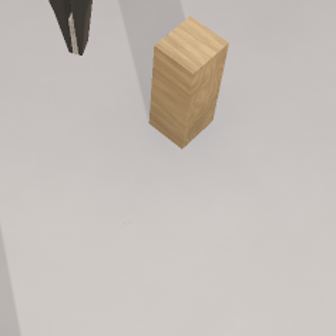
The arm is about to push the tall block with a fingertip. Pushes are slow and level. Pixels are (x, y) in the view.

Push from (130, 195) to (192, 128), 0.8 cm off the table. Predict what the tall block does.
It slides, and turns counterclockwise by about 35° (seen from above).
